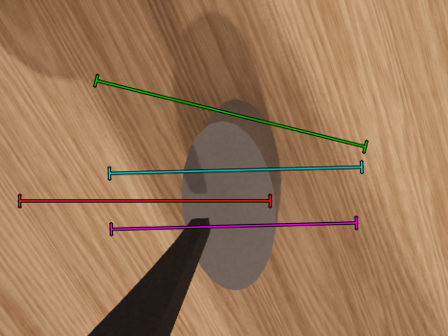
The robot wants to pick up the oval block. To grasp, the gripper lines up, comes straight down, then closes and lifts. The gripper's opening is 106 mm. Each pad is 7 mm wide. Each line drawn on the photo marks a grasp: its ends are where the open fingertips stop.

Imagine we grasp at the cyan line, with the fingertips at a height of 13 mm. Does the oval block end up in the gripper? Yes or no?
Yes
